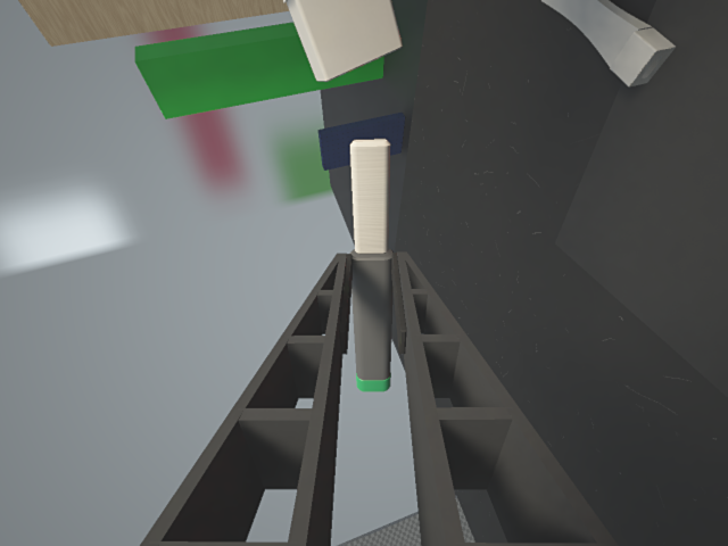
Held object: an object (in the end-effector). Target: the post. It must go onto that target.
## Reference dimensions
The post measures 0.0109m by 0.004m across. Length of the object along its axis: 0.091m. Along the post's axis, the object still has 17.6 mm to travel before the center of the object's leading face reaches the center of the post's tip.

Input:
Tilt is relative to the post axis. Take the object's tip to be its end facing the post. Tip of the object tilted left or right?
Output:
Right
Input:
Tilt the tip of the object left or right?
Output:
Left
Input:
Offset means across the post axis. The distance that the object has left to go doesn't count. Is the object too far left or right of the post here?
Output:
left
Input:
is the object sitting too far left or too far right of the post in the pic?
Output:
too far left
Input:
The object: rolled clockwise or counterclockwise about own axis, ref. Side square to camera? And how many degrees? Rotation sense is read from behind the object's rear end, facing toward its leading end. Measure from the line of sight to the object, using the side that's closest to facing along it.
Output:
counterclockwise, 15°
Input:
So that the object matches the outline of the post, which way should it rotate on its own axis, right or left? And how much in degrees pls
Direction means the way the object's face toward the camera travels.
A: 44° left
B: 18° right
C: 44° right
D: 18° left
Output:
D
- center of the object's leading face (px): (358, 65)
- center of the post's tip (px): (370, 140)
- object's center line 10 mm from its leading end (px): (342, 16)
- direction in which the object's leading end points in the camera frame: [0.34, 0.77, 0.54]
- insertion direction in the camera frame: [0.02, 0.81, 0.58]
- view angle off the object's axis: 86°
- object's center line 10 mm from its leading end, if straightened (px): (356, 13)
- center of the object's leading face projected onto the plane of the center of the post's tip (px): (360, 140)
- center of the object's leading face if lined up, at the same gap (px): (369, 64)
